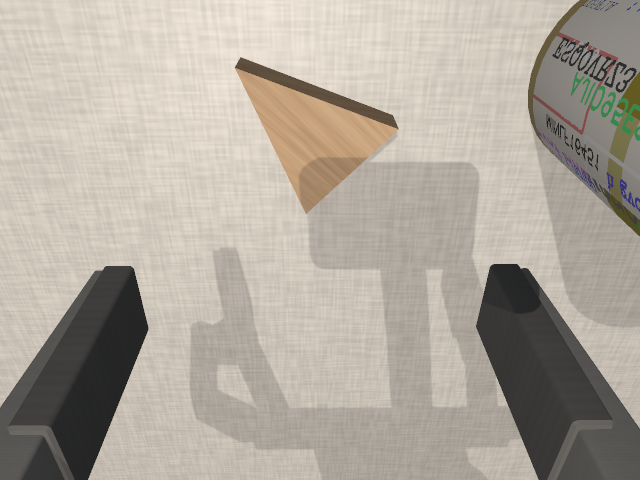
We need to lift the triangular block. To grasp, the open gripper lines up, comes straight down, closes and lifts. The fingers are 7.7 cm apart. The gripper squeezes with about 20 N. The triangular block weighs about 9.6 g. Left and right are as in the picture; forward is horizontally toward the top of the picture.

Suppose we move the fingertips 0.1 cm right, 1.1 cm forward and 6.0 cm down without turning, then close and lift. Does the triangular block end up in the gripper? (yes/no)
no

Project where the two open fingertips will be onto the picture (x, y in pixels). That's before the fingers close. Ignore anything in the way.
[192, 151] and [434, 151]

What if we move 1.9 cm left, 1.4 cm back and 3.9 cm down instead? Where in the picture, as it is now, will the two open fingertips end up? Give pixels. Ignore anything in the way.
[126, 254] and [376, 253]

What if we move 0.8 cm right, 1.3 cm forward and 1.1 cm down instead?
[181, 223] and [515, 222]

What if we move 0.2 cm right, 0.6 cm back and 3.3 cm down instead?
[186, 241] and [452, 240]

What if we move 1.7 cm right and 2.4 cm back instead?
[229, 373] and [532, 370]

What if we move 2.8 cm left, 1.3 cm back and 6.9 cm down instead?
[127, 205] and [343, 204]

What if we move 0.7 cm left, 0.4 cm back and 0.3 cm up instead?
[111, 322] and [452, 320]

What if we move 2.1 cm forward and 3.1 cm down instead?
[161, 156] and [461, 156]
